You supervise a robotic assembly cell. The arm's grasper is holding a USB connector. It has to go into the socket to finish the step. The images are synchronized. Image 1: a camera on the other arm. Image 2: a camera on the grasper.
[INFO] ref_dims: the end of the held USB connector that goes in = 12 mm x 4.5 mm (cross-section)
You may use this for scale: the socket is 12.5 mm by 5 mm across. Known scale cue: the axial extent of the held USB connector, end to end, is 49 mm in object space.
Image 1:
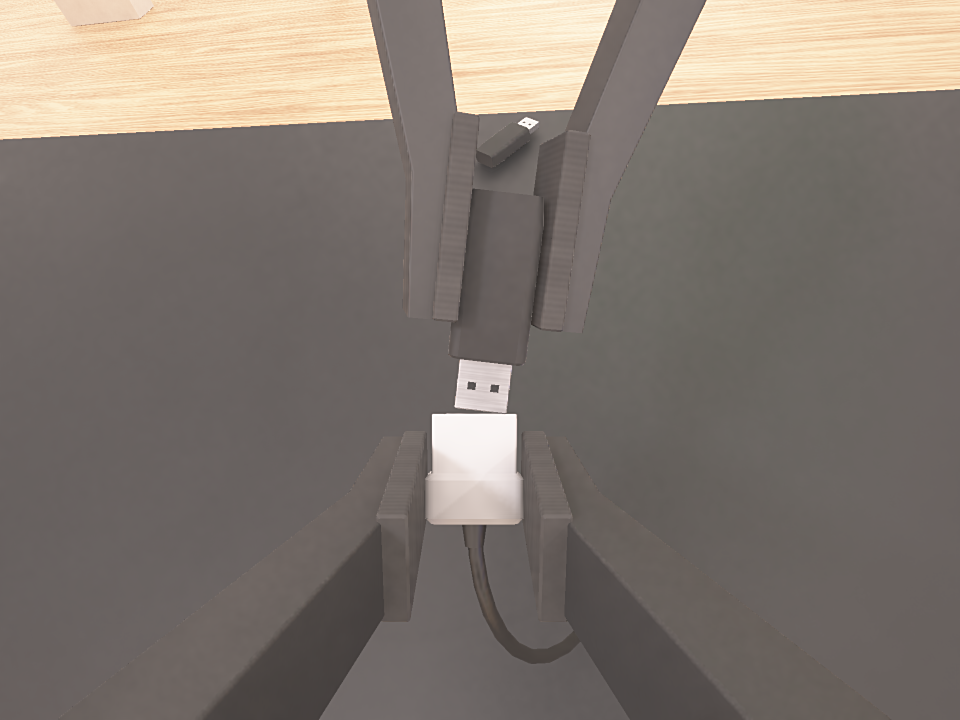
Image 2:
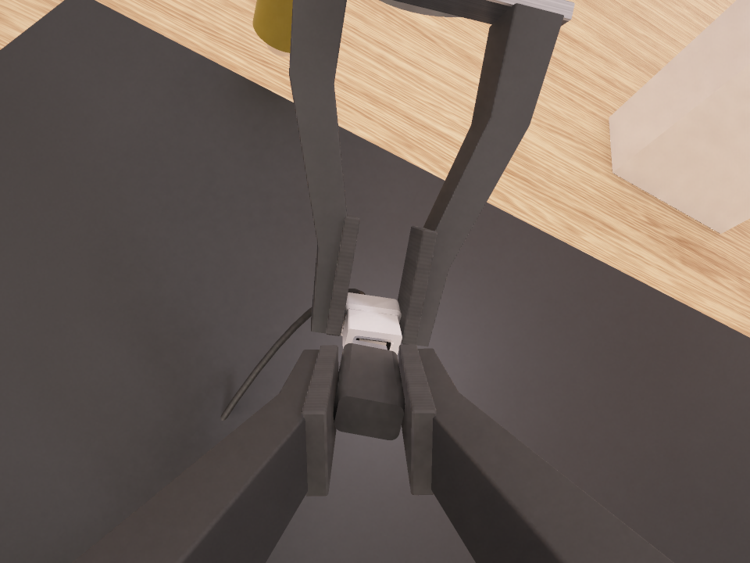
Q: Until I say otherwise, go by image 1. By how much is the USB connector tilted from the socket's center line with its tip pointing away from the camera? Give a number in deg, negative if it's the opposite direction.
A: 15
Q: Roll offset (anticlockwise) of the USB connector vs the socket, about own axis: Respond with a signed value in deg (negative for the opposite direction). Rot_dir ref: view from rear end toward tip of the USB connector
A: -1
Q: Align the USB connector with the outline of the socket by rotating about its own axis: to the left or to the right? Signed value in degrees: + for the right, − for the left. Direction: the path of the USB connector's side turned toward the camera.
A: 1
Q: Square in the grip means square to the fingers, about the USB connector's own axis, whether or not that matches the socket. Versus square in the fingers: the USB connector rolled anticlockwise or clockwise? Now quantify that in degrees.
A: 12 deg clockwise
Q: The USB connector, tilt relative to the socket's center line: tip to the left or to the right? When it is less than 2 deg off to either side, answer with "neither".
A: left
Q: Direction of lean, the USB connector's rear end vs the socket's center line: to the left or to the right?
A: right
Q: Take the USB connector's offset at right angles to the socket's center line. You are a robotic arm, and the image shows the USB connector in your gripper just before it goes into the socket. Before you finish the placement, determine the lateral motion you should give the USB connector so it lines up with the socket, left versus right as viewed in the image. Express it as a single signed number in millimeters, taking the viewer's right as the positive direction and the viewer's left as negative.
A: -1.4 mm
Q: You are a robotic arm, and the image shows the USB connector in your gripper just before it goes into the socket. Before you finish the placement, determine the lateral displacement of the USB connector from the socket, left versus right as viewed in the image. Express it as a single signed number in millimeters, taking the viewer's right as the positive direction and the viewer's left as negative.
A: +1.4 mm
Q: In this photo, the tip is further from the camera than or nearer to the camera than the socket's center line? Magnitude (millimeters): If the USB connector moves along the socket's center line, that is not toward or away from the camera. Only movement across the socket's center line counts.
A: 0.4 mm further
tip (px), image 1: (480, 408)
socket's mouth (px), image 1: (474, 414)
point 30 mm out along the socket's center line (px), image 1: (474, 286)
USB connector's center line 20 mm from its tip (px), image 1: (490, 324)
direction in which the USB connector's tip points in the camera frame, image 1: [-0.11, 0.98, 0.18]
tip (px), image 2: (368, 348)
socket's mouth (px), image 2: (372, 345)
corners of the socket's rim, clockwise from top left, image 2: (356, 337), (391, 342), (388, 353), (353, 349)
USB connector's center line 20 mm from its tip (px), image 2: (368, 371)
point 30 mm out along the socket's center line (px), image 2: (380, 406)
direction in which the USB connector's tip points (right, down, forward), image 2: [-0.01, -0.20, 0.98]
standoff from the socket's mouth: 1.3 mm
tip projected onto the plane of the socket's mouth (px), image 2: (368, 346)
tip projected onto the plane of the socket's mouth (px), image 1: (480, 414)
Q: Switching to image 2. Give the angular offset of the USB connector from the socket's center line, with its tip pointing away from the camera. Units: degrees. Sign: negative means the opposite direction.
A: 16
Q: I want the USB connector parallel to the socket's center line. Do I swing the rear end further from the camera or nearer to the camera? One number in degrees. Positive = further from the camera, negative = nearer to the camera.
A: 16
